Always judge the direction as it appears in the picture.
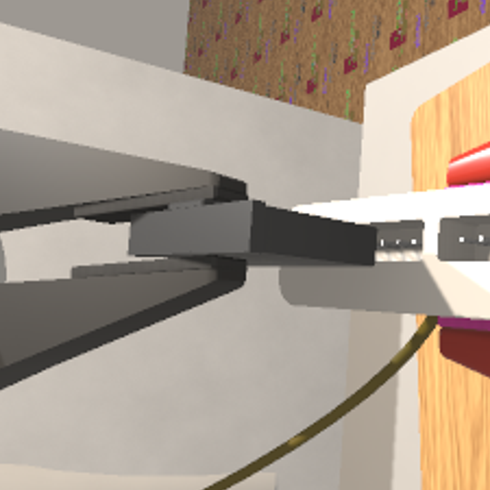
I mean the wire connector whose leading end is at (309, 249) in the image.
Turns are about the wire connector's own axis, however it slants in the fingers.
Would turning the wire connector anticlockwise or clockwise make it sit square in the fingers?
anticlockwise
